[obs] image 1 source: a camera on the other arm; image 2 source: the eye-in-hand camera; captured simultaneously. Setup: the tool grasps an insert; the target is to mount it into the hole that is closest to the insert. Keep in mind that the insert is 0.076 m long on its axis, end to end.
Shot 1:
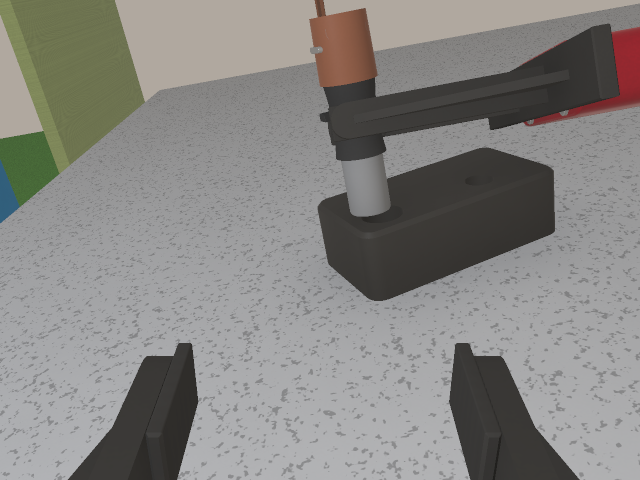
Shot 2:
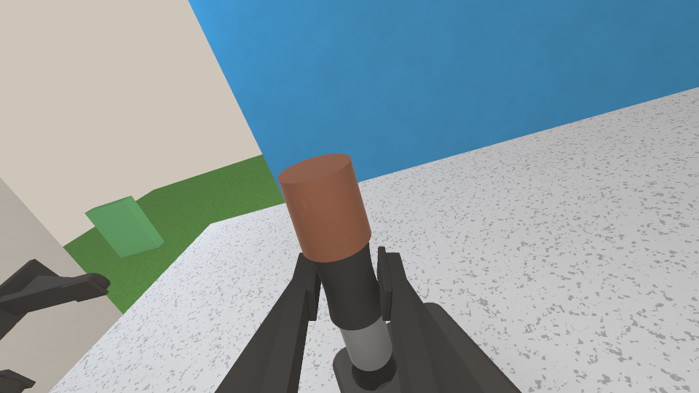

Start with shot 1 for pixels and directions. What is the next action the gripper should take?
Swing the insert's top 5.2° to the near side, pivoting on its lower end. Move the insert 0.0042 m right. Then slide it straight in.
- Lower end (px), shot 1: (370, 209)
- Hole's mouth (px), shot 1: (381, 213)
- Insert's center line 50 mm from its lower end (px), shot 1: (349, 84)
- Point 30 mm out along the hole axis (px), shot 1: (371, 142)
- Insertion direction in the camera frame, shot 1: [0.17, 0.89, 0.41]
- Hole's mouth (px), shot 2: (374, 366)
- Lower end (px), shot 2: (371, 351)
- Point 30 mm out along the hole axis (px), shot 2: (347, 308)
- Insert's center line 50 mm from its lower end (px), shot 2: (337, 243)
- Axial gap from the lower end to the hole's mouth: 0.0027 m
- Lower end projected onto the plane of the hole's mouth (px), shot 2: (373, 355)
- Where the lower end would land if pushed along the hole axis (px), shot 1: (371, 216)
